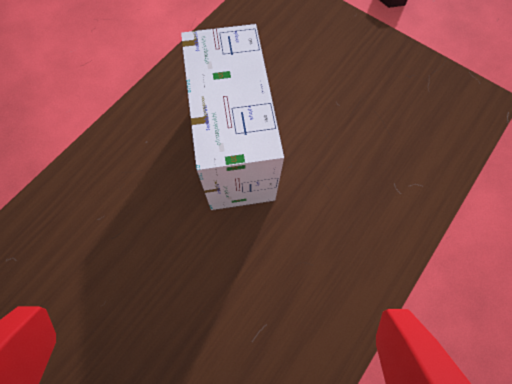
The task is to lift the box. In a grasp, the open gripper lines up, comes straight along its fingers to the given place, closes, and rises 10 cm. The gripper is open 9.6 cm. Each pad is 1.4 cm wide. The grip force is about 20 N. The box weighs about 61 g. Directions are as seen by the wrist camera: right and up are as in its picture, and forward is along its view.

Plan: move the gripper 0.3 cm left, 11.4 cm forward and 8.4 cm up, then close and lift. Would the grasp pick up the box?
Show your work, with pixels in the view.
Open fingertips: [154, 117] and [309, 119]
Their height above the table: 3.4 cm
Way in: clear.
The fingers overlap it by 5.7 cm from their tips.
Width at the pads: 4.8 cm
Once gripped, the pads press on it head-on.
Weight: about 61 g
Center of mass: [232, 123]
The pads can hold that.
Answer: Yes.

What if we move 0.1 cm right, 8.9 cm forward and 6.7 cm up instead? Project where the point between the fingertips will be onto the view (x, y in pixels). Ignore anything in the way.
[237, 140]

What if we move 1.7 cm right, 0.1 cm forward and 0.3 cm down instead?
[275, 330]

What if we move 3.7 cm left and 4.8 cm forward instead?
[142, 281]
